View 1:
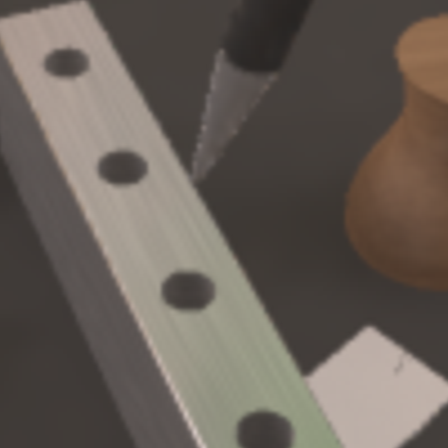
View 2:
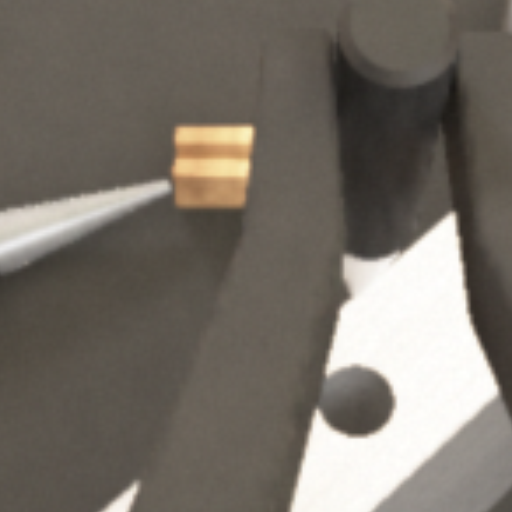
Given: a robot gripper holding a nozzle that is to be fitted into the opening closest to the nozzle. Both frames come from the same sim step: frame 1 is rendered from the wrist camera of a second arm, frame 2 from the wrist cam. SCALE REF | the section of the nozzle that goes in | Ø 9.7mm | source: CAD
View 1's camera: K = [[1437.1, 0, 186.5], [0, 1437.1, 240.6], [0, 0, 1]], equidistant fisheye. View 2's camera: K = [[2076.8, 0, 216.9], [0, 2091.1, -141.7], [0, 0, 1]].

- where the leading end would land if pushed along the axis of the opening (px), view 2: (352, 405)
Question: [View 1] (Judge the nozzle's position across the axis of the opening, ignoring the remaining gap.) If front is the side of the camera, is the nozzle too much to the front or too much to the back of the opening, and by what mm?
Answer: Too much to the front, 0.7 mm.
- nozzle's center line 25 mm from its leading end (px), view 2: (367, 227)
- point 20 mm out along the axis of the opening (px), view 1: (192, 213)
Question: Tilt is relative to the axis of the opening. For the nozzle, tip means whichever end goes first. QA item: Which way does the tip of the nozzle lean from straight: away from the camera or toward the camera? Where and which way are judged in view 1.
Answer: The tip leans 4° away from the camera.
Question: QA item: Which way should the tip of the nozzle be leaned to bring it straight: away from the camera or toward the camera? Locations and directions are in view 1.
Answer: The tip should be leaned 4° toward the camera.
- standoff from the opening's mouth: 29.1 mm
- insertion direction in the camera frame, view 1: [-0.03, 0.68, 0.73]
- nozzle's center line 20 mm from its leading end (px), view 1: (232, 96)
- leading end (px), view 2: (357, 289)
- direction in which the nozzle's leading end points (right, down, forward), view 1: [-0.27, 0.60, 0.75]
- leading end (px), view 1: (196, 178)
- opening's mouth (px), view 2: (356, 400)
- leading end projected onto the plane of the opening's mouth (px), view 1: (190, 293)
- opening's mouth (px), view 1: (188, 290)
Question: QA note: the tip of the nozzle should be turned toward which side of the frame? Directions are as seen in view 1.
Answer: Right
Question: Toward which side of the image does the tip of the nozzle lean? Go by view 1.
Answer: Left
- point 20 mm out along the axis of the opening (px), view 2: (360, 323)
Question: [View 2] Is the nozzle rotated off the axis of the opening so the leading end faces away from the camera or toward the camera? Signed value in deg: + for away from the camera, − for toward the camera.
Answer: 15
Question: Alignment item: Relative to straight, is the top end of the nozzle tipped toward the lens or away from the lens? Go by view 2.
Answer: The top end is tipped 15° toward the lens.
